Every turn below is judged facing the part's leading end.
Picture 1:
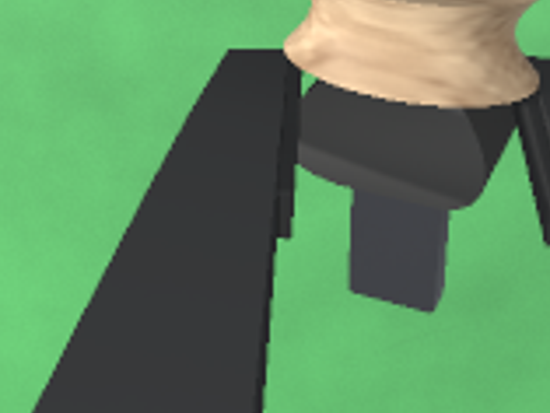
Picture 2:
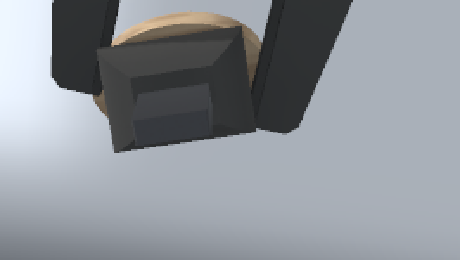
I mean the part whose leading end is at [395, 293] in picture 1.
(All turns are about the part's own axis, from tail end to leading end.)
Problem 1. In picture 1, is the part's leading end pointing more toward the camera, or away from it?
Away
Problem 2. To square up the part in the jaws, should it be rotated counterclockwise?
No
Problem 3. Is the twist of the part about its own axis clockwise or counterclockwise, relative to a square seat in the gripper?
Counterclockwise
